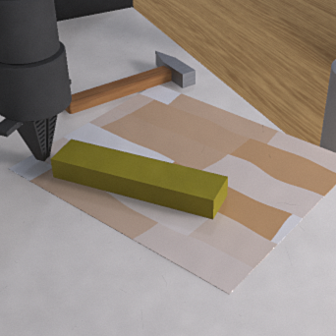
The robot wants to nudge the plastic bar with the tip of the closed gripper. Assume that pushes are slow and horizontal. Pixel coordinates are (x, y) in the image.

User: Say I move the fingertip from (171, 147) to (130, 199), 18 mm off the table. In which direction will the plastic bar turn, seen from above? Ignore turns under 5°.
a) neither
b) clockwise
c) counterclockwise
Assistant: b
